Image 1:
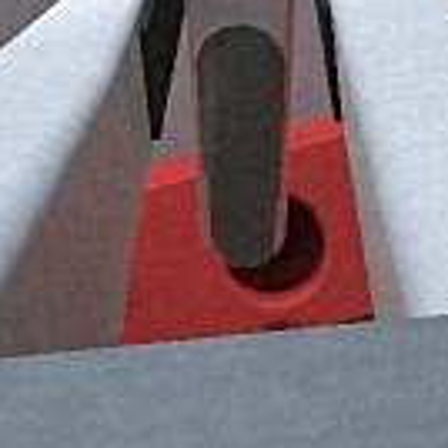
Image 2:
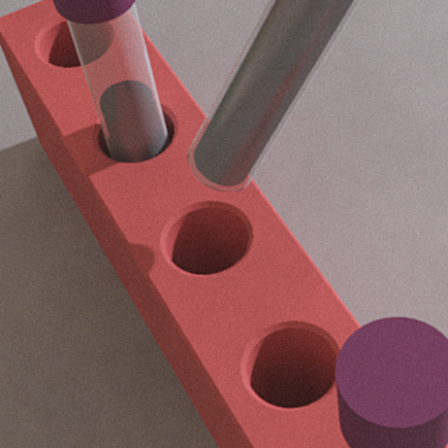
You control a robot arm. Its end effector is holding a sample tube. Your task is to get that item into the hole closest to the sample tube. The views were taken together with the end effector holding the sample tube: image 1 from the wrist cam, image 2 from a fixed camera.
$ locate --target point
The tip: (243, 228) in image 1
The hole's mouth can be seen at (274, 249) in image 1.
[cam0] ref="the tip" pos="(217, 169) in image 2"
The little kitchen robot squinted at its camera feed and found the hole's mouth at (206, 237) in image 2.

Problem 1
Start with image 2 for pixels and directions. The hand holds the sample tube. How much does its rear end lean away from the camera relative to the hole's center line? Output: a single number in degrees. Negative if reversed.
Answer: 1.3

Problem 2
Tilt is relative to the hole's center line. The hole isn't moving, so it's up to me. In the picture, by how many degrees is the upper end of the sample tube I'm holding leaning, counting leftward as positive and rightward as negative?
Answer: -30.6°

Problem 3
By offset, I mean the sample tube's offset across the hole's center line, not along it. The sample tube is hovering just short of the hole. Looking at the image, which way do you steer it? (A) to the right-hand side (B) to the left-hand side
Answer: B

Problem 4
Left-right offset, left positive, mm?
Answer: -5.3 mm

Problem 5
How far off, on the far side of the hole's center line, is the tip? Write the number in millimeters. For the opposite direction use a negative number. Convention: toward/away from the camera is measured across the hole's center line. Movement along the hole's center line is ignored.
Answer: 5.6
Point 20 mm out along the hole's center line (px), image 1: (276, 268)
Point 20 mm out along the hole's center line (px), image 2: (192, 178)
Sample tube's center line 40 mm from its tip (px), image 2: (301, 22)
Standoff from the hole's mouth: 14.9 mm
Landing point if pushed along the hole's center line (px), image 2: (226, 212)
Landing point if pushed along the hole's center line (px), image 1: (244, 217)

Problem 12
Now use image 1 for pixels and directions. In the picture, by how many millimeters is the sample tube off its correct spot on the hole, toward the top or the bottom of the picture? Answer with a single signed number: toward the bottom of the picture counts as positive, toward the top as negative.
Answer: -5.5 mm

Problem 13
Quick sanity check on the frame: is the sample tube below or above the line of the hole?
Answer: Above
